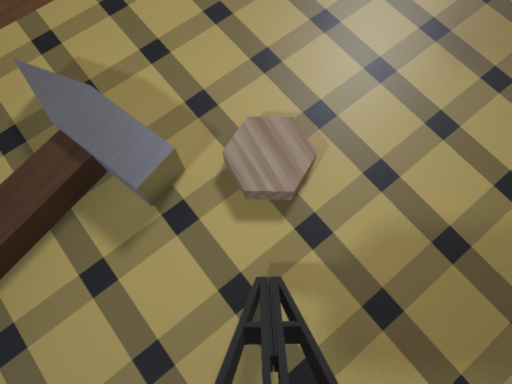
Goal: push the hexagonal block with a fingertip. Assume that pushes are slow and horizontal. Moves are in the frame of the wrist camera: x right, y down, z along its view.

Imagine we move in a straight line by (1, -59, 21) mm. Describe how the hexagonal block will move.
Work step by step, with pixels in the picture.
The push goes from (268, 283) to (268, 155).
In the picture, it goes mostly up.
The center of mass is at (269, 157).
The push's line passes through the center of mass.
Pushing up, through the center of mass, slides it with almost no turn.
Answer: It slides along with almost no turn.
